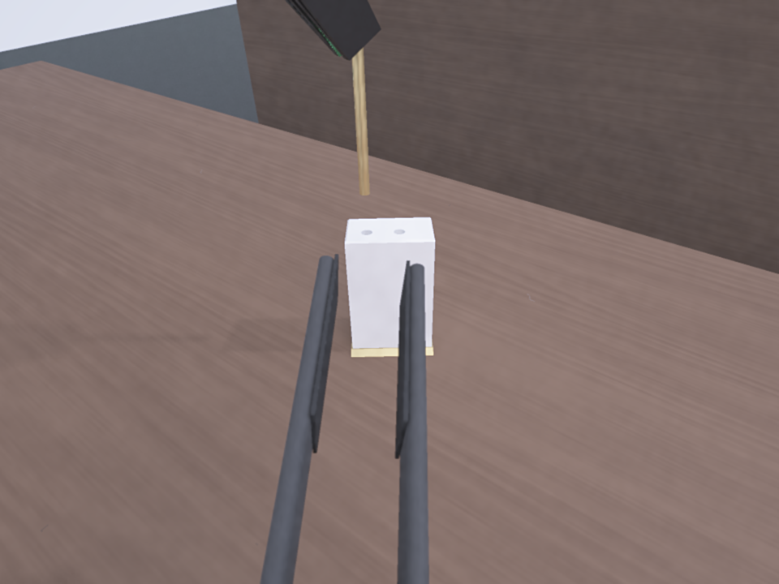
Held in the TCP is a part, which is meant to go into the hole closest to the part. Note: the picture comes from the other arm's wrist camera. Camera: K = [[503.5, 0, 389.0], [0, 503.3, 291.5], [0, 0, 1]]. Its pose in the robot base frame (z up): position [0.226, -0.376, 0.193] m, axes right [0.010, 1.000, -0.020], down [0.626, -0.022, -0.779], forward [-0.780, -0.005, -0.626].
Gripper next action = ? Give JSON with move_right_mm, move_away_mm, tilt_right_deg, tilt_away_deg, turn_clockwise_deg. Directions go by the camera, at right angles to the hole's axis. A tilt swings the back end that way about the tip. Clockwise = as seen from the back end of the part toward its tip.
{"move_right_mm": 0.0, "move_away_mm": 0.0, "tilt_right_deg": 0, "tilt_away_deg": 0, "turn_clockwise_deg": 0}
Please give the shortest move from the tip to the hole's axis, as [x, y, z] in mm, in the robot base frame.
[0.0, 0.0, 0.0]
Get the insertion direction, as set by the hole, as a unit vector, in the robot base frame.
[0.09, 0.00, -1.00]
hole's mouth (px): [366, 232]
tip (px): [364, 193]
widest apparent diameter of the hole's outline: 12 px
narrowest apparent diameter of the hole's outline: 5 px
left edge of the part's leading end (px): [359, 193]
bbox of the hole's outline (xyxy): [360, 229, 372, 235]
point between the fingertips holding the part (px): [357, 42]
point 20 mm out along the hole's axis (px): [364, 187]
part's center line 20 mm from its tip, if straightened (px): [362, 143]
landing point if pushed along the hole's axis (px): [366, 232]
